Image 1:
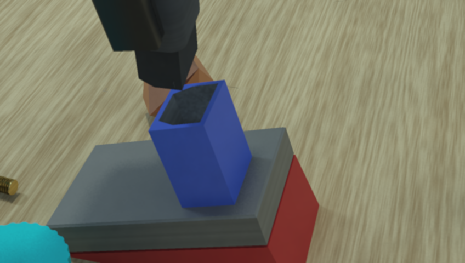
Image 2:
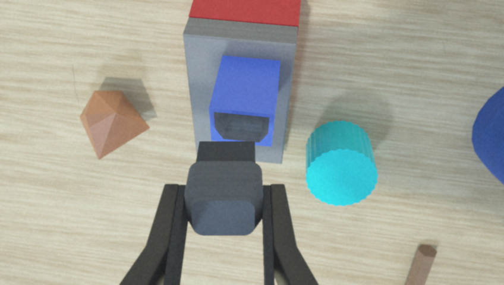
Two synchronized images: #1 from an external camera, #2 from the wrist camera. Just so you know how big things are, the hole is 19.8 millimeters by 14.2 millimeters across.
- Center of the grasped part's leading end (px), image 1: [167, 66]
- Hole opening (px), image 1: [187, 104]
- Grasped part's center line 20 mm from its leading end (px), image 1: [161, 10]
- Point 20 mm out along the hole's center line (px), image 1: [164, 46]
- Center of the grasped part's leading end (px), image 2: [227, 157]
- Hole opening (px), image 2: [241, 128]
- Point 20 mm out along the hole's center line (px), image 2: [233, 171]
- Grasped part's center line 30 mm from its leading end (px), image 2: [223, 213]
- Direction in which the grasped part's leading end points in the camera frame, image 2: [-0.01, -0.53, 0.85]
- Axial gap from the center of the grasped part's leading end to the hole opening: 11.5 mm
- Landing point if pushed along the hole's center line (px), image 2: [232, 133]
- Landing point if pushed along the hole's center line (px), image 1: [180, 99]

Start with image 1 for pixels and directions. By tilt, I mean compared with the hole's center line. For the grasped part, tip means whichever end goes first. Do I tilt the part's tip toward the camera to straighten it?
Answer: Yes.

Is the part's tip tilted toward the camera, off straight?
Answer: No.

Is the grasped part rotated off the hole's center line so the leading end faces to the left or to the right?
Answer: Left

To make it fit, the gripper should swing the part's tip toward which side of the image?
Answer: Right

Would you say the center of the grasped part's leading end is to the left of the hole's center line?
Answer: Yes

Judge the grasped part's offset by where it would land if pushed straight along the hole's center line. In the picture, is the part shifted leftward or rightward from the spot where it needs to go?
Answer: It's shifted leftward.

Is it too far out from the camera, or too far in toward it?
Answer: Too far out from the camera, 4.6 mm.

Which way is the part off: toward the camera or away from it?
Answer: Away from the camera, 4.6 mm.
